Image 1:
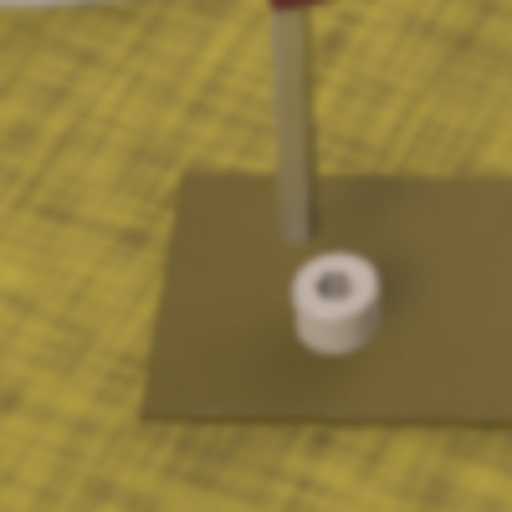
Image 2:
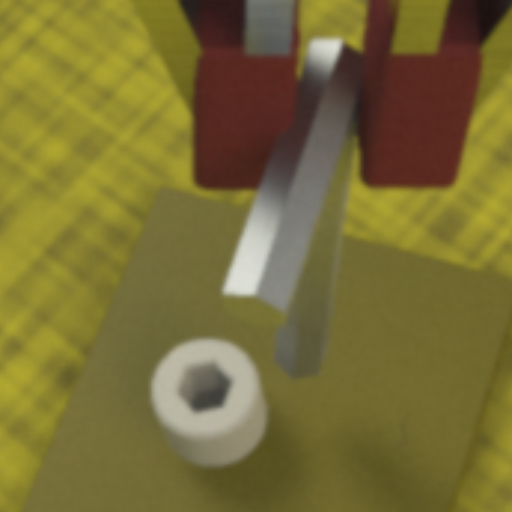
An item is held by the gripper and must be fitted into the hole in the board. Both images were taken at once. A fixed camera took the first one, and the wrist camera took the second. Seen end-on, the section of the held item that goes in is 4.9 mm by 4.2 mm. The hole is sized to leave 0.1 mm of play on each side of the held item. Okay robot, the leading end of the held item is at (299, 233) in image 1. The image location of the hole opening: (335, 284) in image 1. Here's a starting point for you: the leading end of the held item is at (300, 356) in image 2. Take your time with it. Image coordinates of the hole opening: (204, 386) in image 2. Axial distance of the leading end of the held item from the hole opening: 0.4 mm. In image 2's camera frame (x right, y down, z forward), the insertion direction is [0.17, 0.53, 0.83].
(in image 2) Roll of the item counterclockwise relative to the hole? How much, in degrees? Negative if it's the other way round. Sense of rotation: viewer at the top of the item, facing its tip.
2
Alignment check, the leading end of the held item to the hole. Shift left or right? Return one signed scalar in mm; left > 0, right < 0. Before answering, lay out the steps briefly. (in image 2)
Tip at (300, 356), hole at (204, 386)
Gap along the axis ≈ 0.4 mm
Pushed straight in, it lands at (300, 358)
Its miss has a component of 100.0 px right
Scale that way ≈ 11.05 px/mm
Offset = 100.0 / 11.05 = 9.0 mm
Final answer: 9.0
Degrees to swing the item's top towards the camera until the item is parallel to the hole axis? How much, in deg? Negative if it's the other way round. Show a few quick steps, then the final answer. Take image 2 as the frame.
Tip at (300, 356)
50 mm back along its center line: (329, 86)
If it were straight, that would be at (232, 56)
The difference has a component of 51.2 px closer to the camera
At about 12.09 px/mm, that's 51.2 / 12.09 = 4.2 mm
Its top leans asin(4.2 / 50) = 5° that way, so its tip points farther from the camera
Final answer: -5
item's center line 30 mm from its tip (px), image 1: (292, 40)
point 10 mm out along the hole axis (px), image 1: (332, 230)
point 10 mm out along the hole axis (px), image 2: (189, 339)
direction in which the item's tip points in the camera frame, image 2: [0.04, 0.49, 0.87]
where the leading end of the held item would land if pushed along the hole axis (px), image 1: (299, 235)
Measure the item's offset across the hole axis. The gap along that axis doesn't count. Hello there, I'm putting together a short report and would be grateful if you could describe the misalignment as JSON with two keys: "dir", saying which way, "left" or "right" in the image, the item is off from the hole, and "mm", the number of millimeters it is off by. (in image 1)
{"dir": "left", "mm": 3.9}
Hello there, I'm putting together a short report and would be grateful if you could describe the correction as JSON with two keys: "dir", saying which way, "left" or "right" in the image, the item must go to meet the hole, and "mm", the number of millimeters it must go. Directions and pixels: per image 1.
{"dir": "right", "mm": 3.9}
